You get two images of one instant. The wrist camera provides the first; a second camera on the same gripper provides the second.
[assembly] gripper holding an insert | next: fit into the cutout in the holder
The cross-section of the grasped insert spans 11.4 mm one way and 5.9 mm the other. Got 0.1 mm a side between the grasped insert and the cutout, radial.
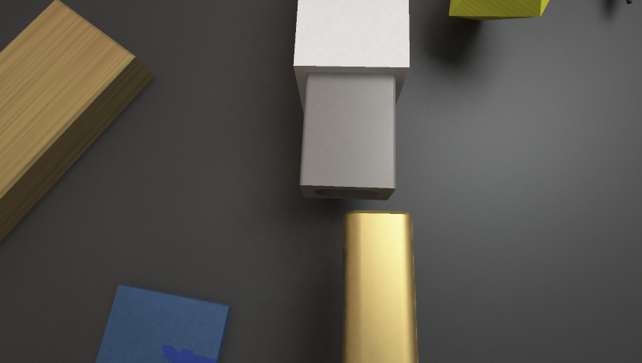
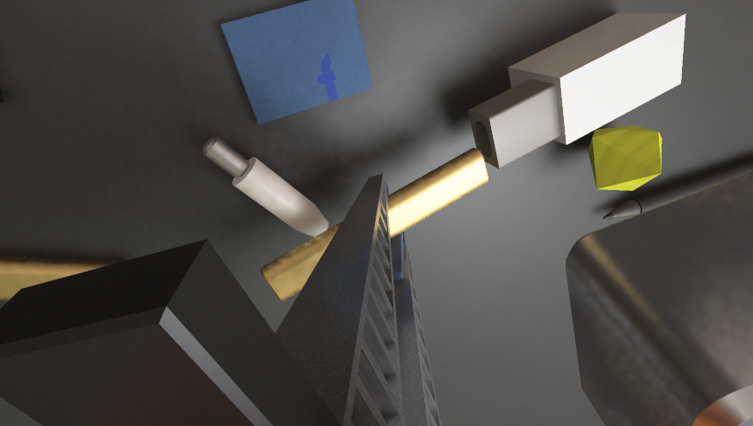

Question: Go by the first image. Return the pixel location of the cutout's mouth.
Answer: (346, 193)

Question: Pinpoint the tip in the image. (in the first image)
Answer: (377, 213)

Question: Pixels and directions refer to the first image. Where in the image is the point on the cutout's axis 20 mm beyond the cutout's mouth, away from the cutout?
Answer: (342, 310)

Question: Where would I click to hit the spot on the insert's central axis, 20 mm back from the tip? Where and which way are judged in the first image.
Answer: (379, 341)

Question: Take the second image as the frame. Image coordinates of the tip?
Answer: (481, 164)

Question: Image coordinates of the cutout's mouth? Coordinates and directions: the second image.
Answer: (483, 139)

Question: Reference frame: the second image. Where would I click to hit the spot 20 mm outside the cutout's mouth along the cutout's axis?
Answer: (422, 171)

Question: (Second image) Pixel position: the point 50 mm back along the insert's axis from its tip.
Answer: (325, 254)

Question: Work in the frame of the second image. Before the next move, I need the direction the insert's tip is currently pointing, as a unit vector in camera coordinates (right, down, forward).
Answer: [0.86, -0.49, 0.14]

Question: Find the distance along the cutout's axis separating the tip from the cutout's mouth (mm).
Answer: 3.8 mm

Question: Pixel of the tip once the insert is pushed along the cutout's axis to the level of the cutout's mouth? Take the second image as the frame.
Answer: (492, 158)

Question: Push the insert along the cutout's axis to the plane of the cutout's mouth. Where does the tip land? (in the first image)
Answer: (377, 190)

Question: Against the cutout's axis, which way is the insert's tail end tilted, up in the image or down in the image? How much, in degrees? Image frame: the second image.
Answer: Down, 2°

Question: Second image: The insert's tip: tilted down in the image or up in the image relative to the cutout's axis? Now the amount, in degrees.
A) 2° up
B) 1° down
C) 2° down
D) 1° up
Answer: A

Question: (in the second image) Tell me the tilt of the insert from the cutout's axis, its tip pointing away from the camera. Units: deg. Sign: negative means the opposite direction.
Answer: 1

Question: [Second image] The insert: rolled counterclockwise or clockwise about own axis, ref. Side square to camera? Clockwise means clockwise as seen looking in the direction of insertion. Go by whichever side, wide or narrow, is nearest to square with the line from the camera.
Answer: Clockwise

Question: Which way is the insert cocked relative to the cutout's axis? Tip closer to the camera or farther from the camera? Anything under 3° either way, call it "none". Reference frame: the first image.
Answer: none

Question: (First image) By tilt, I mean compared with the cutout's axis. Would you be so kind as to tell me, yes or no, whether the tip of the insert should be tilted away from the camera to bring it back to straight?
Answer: No

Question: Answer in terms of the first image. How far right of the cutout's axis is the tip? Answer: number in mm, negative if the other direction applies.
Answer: 5.4

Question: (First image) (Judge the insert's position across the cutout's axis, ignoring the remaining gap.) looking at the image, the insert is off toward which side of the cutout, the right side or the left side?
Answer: the right side
